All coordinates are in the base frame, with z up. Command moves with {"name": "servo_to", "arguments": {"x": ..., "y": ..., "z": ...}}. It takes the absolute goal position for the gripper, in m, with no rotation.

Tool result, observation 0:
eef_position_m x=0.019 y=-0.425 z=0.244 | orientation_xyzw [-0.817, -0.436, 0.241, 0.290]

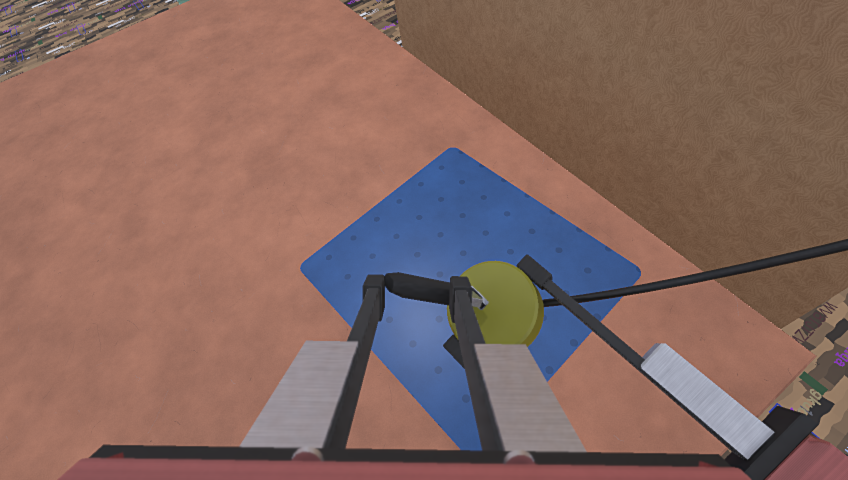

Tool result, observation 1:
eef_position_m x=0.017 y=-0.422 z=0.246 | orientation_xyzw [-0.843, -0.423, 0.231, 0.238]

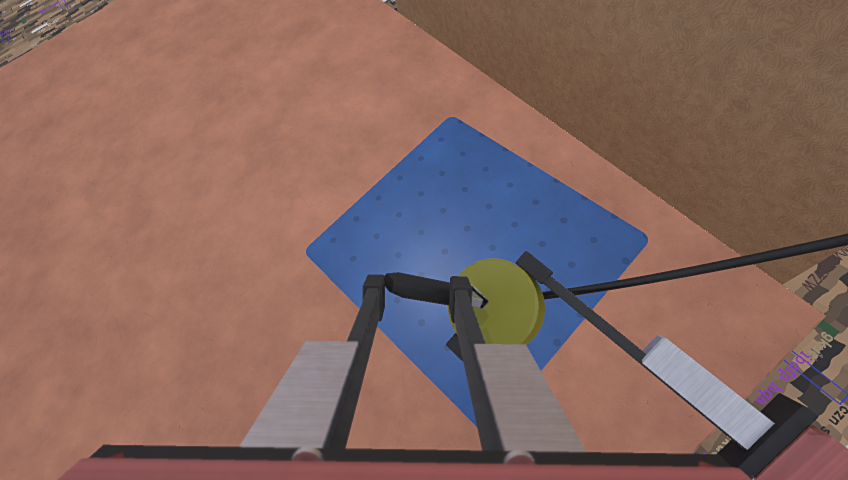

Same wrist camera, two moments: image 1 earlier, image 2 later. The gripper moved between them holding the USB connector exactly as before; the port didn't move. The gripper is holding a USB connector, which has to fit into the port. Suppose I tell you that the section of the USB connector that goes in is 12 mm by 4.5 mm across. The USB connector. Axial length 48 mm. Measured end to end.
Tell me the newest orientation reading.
[-0.843, -0.423, 0.231, 0.238]

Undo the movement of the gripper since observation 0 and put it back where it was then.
{"name": "servo_to", "arguments": {"x": 0.019, "y": -0.425, "z": 0.244}}
